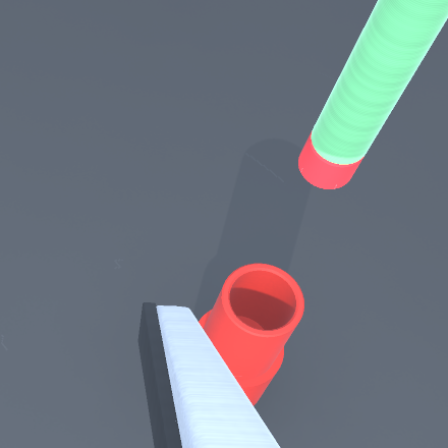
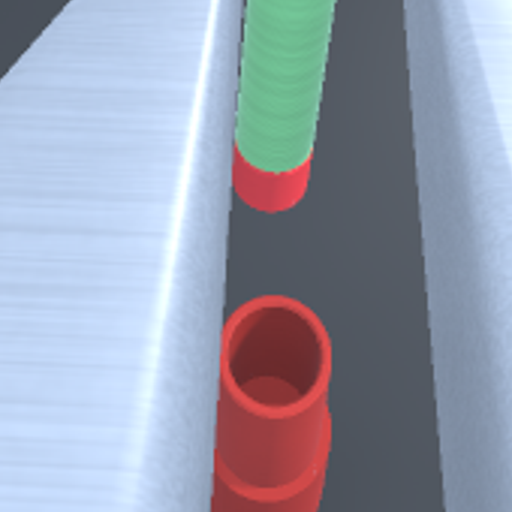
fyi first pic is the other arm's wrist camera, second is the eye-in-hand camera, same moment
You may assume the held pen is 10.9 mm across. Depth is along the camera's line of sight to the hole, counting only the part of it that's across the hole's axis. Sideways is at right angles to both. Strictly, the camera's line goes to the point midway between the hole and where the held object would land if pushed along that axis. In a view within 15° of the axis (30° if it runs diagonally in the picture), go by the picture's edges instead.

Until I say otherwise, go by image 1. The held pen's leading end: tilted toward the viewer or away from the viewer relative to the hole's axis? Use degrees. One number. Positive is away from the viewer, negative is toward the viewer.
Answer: 1
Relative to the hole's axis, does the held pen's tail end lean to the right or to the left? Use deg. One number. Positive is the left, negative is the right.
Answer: -1
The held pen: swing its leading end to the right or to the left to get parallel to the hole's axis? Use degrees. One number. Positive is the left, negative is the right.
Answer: -1
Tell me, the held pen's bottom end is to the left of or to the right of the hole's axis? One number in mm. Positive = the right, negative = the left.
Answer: -1.7
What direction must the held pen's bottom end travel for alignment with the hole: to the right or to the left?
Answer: Right
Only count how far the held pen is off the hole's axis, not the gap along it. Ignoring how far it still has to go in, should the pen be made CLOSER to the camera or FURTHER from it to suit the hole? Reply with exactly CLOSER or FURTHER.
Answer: CLOSER
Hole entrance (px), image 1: [263, 298]
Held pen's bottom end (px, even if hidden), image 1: [324, 168]
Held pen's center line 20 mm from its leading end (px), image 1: [356, 110]
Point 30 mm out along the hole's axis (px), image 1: [297, 236]
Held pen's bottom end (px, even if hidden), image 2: [269, 179]
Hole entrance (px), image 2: [274, 352]
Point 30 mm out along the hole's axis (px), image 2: [283, 256]
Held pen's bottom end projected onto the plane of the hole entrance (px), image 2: [255, 358]
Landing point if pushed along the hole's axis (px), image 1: [261, 286]
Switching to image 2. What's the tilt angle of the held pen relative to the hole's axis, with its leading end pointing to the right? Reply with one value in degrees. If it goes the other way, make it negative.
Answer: -1
